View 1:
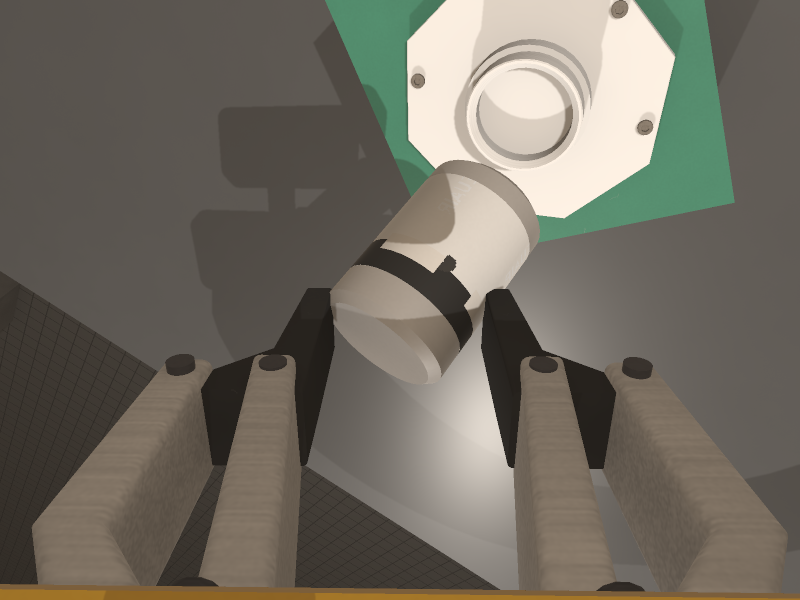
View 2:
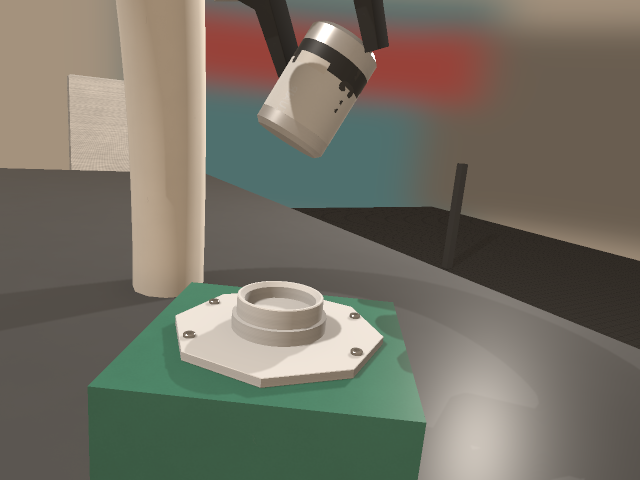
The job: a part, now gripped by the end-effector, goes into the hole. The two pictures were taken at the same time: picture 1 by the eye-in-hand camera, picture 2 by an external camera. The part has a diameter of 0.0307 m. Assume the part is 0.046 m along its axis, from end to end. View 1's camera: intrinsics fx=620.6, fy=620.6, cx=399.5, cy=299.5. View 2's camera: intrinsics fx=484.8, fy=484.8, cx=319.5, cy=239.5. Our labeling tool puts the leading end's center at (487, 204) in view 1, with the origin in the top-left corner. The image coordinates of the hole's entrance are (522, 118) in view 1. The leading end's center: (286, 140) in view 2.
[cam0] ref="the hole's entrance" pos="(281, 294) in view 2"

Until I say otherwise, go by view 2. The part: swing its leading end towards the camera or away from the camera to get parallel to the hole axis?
Away

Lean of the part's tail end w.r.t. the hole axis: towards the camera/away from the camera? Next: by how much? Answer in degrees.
7.2 degrees away

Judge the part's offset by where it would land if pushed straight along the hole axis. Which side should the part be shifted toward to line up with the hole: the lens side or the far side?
the far side

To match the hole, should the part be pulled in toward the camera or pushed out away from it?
Pushed out
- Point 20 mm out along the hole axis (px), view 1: (514, 143)
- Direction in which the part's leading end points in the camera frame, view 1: [0.58, -0.72, 0.38]
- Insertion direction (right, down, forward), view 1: [0.28, -0.60, 0.75]
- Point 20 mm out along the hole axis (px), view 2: (284, 251)
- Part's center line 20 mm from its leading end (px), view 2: (312, 98)
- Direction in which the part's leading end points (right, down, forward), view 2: [-0.53, 0.85, 0.06]
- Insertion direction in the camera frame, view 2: [-0.09, 0.97, 0.23]
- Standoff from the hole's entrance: 68 mm
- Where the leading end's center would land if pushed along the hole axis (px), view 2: (275, 297)
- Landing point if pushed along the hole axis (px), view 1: (523, 105)

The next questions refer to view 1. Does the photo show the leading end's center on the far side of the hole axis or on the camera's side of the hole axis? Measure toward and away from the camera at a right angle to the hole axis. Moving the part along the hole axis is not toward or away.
Camera's side

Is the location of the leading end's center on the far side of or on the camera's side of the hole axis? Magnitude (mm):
5 mm to the camera's side

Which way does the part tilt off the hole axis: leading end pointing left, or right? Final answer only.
Right
